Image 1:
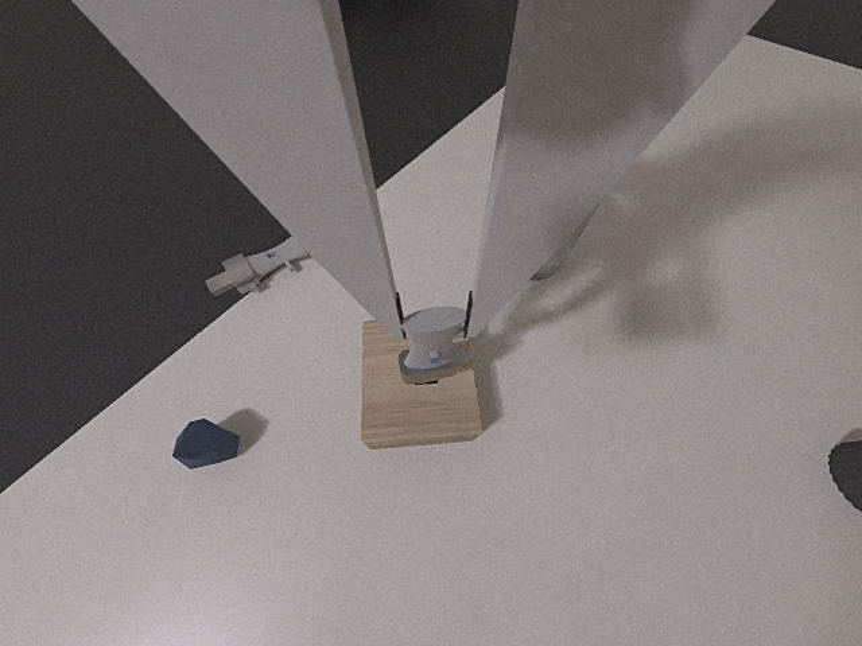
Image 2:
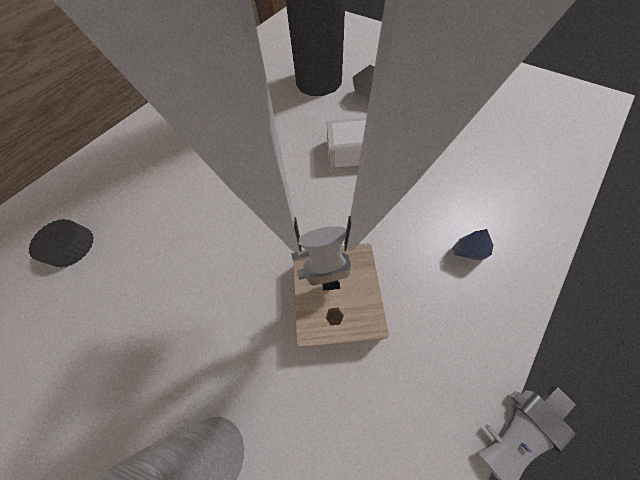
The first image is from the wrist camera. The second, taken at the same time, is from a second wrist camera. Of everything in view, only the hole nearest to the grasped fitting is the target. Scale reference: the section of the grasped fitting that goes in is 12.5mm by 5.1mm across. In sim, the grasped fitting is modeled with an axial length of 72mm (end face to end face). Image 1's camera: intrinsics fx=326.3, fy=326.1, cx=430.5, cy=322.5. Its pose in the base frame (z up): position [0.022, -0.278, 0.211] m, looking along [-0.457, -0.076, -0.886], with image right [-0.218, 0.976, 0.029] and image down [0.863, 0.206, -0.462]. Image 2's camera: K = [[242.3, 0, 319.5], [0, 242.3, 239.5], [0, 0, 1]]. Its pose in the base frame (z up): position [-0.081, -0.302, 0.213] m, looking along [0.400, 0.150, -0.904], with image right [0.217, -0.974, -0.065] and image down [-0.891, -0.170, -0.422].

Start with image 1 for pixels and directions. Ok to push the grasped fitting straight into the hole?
No. Roll the grasped fitting 7° clockwise, as seen from its back end. Shift the grasped fitting 1.5 mm left and 2.1 mm away from the camera. Then slide it straight in.
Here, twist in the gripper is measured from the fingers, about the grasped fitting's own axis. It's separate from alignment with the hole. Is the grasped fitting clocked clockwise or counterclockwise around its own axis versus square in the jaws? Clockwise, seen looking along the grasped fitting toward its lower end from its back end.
Counterclockwise
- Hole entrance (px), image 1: (425, 379)
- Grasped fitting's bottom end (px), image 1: (428, 377)
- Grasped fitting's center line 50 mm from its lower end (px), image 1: (431, 342)
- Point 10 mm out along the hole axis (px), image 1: (425, 373)
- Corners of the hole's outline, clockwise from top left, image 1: (414, 375), (436, 373), (437, 382), (414, 384)
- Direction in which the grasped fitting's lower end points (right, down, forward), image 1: [-0.04, 0.44, 0.90]
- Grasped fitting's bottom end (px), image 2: (329, 280)
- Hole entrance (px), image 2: (331, 286)
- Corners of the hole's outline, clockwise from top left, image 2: (322, 283), (339, 281), (340, 288), (323, 290)
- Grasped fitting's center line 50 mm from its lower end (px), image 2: (325, 254)
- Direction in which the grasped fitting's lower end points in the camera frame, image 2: [0.07, 0.44, 0.89]
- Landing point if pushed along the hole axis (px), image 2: (329, 283)
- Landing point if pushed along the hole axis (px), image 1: (427, 382)
